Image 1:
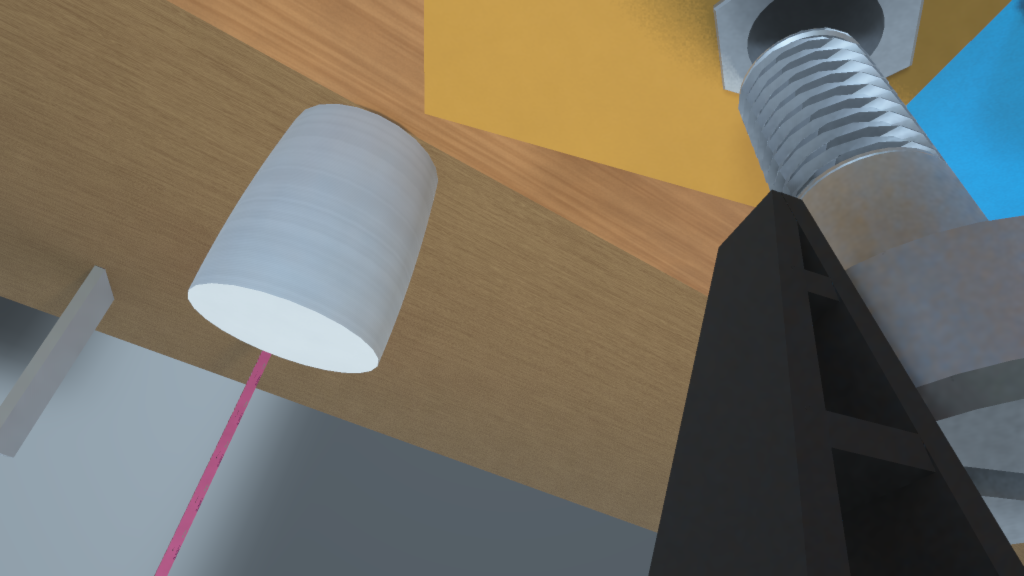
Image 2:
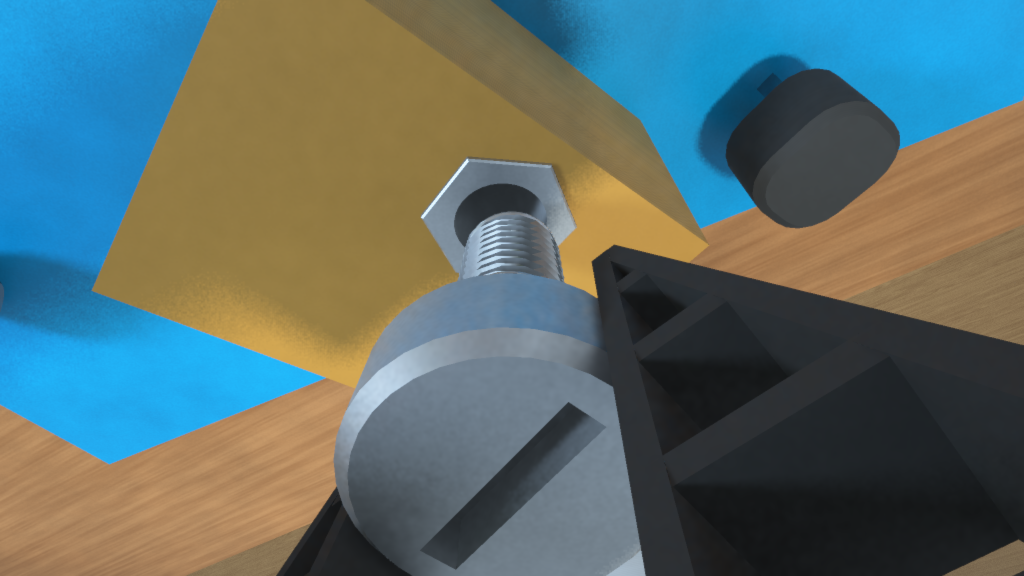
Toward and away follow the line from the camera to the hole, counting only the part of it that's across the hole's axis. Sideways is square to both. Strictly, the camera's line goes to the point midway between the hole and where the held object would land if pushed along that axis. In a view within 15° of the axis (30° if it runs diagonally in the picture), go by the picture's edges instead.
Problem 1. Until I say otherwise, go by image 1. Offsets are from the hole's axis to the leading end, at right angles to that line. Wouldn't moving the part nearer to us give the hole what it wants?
Yes

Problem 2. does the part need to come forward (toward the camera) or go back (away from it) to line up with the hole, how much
forward, 2 mm

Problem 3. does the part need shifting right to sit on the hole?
yes

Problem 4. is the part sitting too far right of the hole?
no

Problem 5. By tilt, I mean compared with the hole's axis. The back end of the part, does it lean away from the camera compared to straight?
No

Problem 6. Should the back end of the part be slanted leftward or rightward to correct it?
It should be slanted leftward.

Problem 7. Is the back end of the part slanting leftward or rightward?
It slants rightward.
